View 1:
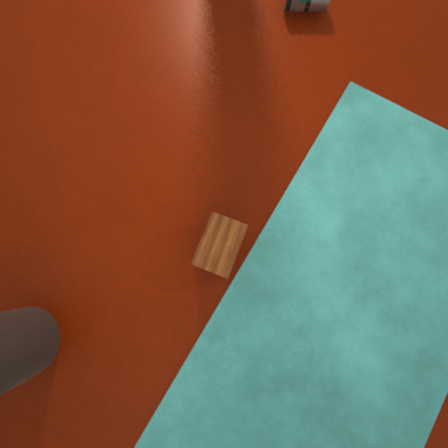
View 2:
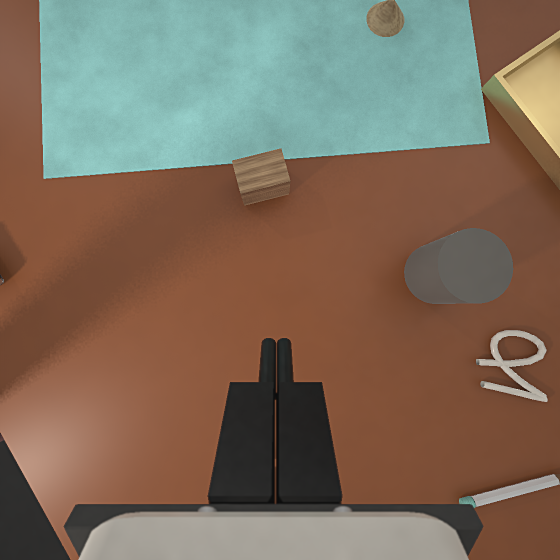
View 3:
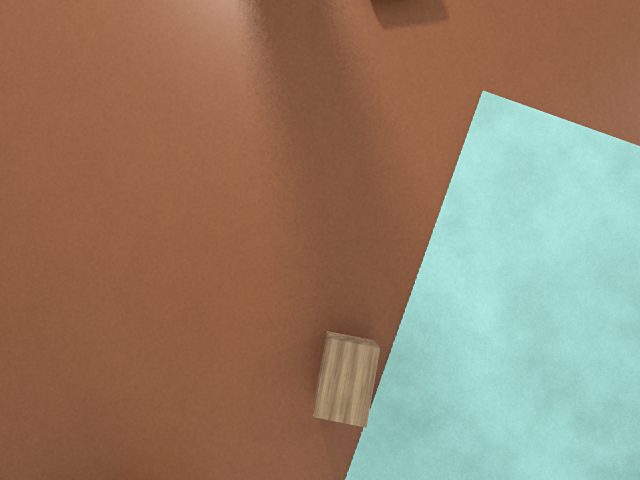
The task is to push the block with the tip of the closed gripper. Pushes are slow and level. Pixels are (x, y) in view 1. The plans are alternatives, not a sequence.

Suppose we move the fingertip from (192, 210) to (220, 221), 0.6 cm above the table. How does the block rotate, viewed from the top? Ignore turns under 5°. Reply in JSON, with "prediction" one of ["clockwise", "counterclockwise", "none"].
{"prediction": "clockwise"}

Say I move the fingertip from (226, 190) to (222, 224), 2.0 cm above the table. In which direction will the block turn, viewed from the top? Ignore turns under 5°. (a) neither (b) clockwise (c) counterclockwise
a

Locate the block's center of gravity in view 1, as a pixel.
(220, 245)
